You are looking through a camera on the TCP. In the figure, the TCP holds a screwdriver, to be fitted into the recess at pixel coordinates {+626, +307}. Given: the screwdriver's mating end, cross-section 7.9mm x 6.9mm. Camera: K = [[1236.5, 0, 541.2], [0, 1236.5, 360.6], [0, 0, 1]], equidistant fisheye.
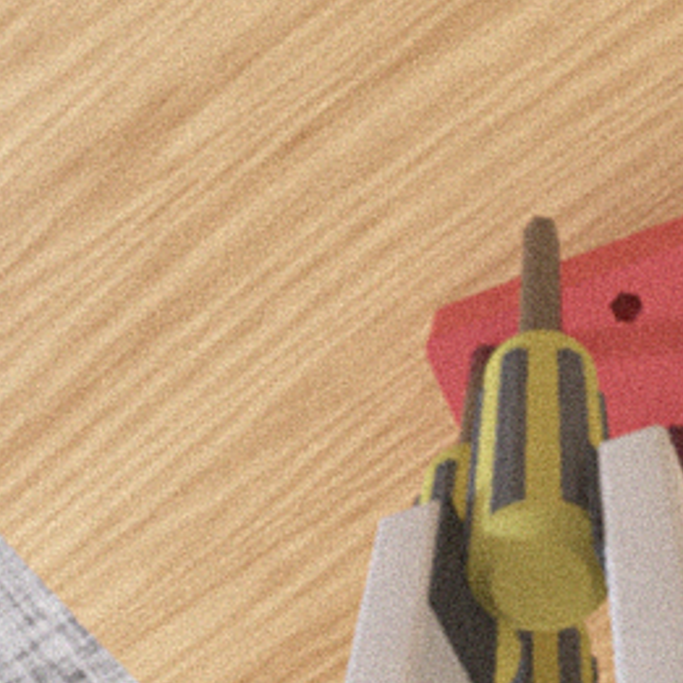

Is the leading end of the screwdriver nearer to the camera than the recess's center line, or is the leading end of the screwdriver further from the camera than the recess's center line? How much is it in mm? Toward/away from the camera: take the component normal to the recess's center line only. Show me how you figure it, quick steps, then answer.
Leading end at [540, 230], recess at [626, 307]
Gap along the axis ≈ 6.8 mm
Pushed straight in, it lands at [540, 223]
Its miss has a component of 95.4 px nearer to the camera
Scale that way ≈ 4.29 px/mm
Offset = 95.4 / 4.29 = 22.2 mm
Answer: nearer, 22.2 mm
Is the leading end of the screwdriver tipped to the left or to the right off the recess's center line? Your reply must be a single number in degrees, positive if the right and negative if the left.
+1
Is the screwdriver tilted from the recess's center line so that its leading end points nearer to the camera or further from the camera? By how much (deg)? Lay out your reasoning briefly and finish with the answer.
If it were straight, the screwdriver would be seen about 13° from end-on
It's seen about 18° from end-on
Its tail end leans 18 - 13 = 5° further from the camera, so its leading end points nearer to the camera
Answer: nearer, 5 deg
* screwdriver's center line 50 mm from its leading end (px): [541, 315]
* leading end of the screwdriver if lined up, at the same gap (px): [628, 316]
